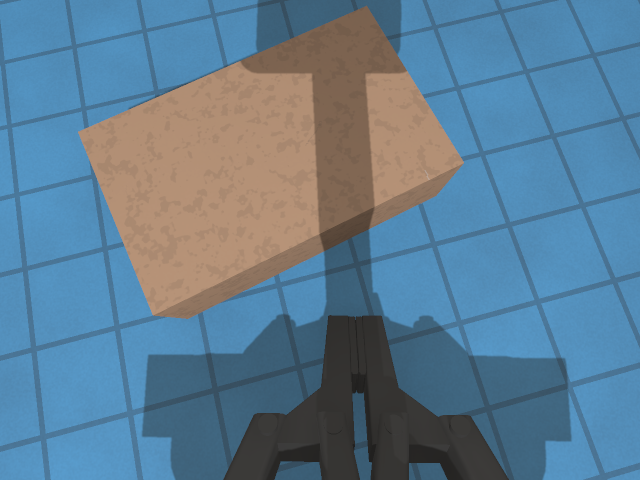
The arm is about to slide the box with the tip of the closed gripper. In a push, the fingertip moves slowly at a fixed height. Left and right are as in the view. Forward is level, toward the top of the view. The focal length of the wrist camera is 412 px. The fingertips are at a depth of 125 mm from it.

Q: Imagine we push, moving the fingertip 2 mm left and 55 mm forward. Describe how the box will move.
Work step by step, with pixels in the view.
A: The push goes from (354, 326) to (345, 156).
In the view, it goes mostly up.
The center of mass is at (274, 166). Projected to the push's height, it's at (277, 177).
The push's line passes right of the center of mass.
Pushing up, right of the center of mass, turns it counterclockwise.
Answer: It slides, and turns counterclockwise by about 25° (seen from above).
